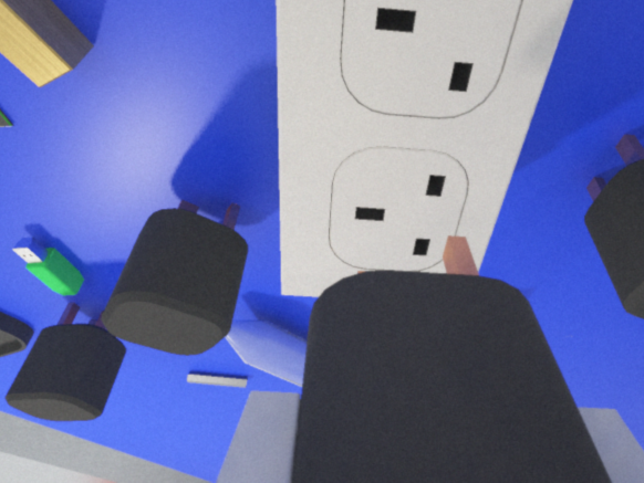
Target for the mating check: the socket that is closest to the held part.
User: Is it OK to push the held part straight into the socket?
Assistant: Yes. It's lined up and straight, so push it straight in.
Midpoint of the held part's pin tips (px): (404, 278)
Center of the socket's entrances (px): (395, 215)
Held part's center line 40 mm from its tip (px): (428, 447)
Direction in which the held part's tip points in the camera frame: [0.00, -0.58, 0.81]
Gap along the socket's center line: 25.8 mm
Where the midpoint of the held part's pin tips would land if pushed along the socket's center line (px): (395, 216)
